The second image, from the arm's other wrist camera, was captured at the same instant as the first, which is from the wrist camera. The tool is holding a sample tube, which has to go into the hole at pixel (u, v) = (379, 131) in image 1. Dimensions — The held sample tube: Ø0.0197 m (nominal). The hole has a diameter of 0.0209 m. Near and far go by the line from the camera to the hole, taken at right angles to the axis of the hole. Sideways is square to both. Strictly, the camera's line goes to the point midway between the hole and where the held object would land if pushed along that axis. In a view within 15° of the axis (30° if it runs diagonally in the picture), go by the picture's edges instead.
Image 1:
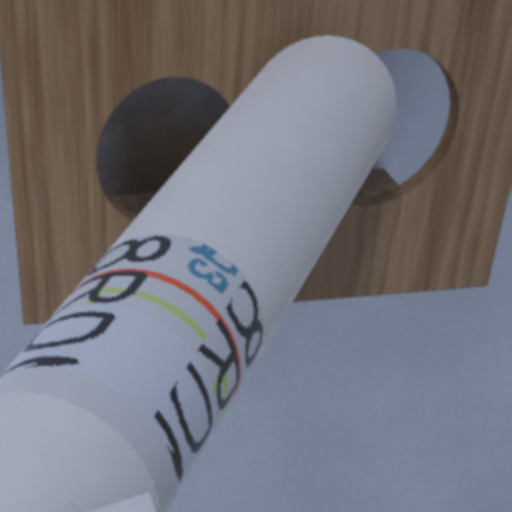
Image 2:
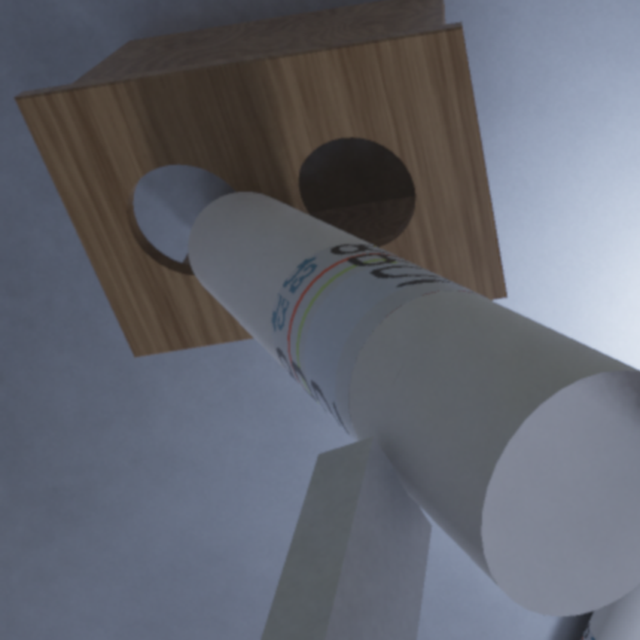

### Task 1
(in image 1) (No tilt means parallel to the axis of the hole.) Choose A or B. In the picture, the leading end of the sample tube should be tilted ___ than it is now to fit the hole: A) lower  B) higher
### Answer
A
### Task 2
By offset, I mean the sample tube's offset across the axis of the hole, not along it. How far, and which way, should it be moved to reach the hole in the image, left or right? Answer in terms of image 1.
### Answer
10.0 mm right
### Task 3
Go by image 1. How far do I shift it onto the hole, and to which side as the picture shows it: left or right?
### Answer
10.0 mm to the right
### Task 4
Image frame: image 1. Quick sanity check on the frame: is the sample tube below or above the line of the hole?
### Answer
Above
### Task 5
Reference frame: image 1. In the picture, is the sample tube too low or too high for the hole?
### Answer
It's too high in the picture.
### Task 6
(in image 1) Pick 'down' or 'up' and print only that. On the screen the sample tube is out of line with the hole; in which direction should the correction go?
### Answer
down
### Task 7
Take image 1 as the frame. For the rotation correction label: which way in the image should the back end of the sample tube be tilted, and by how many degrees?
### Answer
Right, 26°
